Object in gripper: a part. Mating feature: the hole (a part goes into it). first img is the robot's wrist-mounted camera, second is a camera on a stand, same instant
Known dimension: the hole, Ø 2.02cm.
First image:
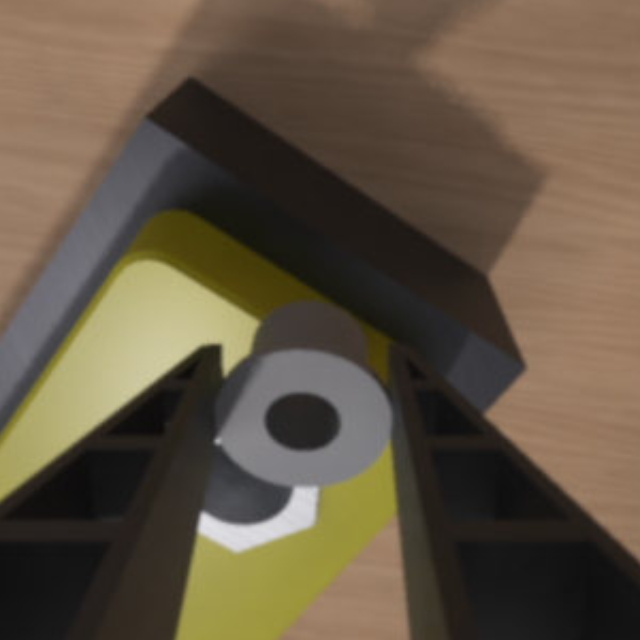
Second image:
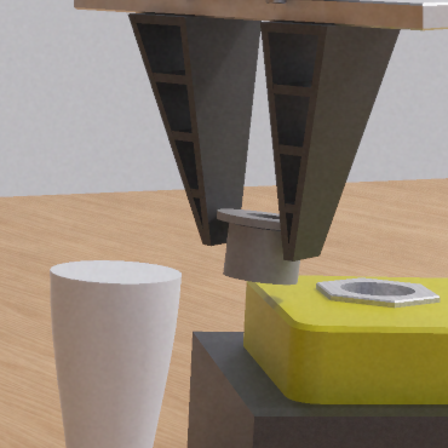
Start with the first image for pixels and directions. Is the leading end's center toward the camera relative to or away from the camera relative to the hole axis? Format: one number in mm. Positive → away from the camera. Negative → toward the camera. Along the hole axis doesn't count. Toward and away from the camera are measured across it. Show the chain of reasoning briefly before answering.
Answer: The first image: leading end at [309, 349], hole at [240, 483]
The second image: leading end at [260, 278], hole at [377, 288]
Let g be the gap along the axis, d the offset away from the first image's camera, and s the offset to the right in the first image
s ≈ 8.7 mm
In the first image it looks -21.5 mm out along the axis: 0.7 g + 0.71 d - 0.03 s = -21.5
In the second image it looks 0.7 mm out along the axis: 0.98 g + 0.12 d + 0.13 s = 0.7
Solving: g = 3.7 mm, d = -33.5 mm
=> -33.5

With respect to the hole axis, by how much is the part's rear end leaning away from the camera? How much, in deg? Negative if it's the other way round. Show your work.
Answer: If it were straight, the part would be seen about 34° from end-on
It's seen about 39° from end-on
Its rear end leans 39 - 34 = 5° away from the camera, so its leading end points toward the camera
=> 5
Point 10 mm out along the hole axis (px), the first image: [232, 528]
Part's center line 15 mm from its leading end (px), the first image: [303, 416]
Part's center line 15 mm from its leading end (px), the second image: [267, 220]
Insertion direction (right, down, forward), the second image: [-0.06, 0.98, 0.17]
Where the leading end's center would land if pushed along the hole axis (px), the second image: [259, 292]
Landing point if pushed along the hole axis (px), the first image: [310, 337]
